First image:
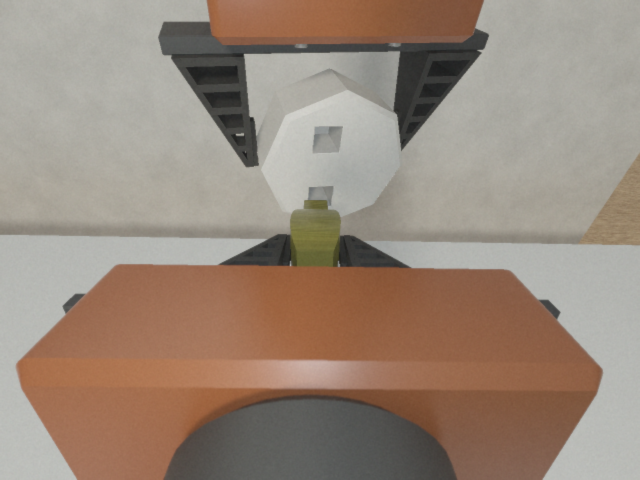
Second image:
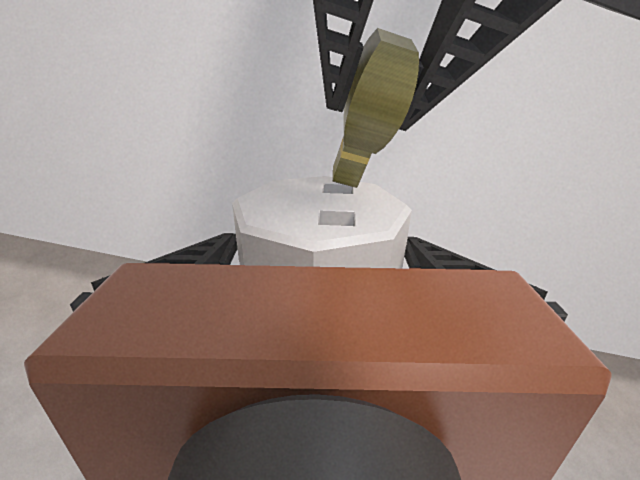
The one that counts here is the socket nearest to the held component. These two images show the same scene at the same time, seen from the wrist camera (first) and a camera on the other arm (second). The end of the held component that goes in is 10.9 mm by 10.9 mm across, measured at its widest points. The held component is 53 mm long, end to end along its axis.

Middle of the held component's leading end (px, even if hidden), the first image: (315, 210)
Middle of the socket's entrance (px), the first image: (320, 197)
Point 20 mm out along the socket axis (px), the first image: (331, 224)
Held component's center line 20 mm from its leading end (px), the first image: (315, 228)
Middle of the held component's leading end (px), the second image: (344, 177)
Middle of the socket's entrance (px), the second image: (338, 188)
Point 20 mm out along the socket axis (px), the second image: (340, 138)
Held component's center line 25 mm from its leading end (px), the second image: (365, 122)
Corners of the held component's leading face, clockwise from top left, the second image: (333, 168), (355, 174), (356, 187), (332, 181)
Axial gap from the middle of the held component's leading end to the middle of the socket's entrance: 2.8 mm
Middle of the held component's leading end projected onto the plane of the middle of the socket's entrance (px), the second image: (344, 184)
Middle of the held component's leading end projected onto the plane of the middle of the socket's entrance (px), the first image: (314, 206)
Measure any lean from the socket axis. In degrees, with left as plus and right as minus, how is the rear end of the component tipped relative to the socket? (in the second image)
-15°
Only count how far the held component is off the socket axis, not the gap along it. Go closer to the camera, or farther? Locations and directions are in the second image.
Closer.
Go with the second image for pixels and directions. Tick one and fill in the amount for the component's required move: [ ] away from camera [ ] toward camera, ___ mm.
Toward camera, 5.4 mm
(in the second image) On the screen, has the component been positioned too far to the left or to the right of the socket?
It has been positioned too far to the right.
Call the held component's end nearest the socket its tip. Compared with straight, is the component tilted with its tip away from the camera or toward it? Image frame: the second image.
It's tilted with its tip away from the camera.
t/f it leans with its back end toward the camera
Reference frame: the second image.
true
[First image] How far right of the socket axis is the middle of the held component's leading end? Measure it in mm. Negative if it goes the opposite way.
-4.4
